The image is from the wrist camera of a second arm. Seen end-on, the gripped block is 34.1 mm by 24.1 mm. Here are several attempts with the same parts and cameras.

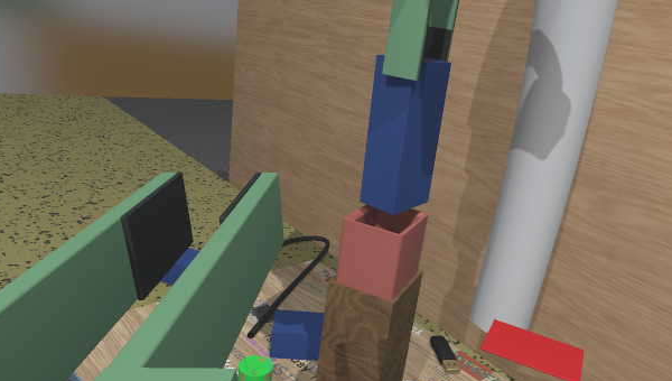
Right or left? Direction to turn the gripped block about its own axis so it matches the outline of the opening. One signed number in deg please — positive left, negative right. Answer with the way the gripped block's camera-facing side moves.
-14.7

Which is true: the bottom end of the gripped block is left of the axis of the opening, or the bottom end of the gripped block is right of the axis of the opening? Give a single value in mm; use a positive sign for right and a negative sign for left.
+2.4

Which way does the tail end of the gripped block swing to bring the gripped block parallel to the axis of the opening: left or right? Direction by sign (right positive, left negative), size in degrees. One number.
+1.1

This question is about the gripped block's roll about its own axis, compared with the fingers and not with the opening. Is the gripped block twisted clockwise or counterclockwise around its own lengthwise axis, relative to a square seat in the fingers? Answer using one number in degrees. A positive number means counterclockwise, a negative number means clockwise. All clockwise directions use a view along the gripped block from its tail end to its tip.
-14.7

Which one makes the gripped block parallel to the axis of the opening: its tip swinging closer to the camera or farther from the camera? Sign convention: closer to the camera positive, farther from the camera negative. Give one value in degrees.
+2.4
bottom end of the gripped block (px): (394, 202)
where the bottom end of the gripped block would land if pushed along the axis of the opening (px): (392, 211)

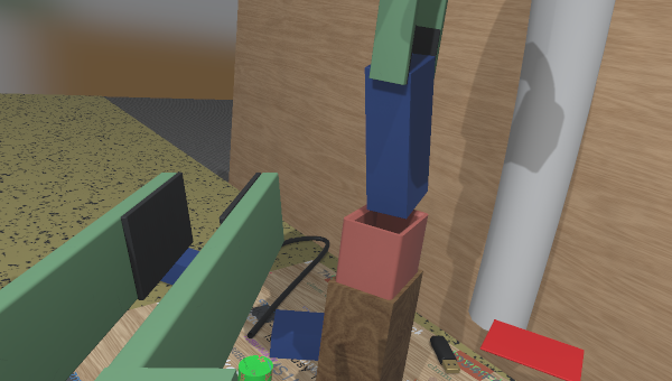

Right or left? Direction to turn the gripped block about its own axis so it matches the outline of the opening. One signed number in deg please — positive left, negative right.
0.0

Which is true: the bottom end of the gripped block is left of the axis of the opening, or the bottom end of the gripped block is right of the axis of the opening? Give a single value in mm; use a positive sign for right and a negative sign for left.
+4.4

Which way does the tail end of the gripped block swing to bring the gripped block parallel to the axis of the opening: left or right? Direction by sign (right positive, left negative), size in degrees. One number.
+7.1

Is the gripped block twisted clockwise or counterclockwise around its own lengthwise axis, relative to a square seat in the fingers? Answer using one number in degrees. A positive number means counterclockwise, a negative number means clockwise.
-0.3

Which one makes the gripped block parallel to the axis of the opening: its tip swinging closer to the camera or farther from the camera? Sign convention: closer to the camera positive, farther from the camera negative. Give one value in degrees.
+12.1
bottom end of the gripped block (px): (398, 200)
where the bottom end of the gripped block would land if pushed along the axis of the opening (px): (396, 210)

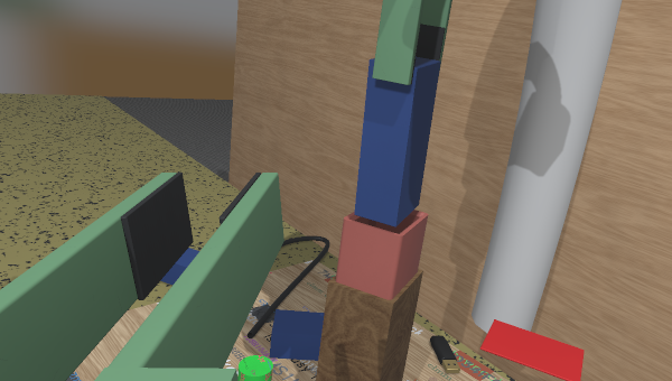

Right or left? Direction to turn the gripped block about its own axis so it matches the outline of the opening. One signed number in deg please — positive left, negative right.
-0.1

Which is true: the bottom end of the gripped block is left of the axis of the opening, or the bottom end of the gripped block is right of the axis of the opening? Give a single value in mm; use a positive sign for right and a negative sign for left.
-0.6

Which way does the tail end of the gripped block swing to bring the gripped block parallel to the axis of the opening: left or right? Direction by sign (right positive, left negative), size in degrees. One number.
+1.7

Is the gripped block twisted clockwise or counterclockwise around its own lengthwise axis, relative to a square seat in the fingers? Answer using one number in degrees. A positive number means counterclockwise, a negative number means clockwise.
0.0

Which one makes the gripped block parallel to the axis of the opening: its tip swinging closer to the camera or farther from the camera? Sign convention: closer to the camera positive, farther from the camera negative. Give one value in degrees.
+5.1
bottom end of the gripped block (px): (387, 210)
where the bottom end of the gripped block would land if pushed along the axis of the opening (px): (386, 219)
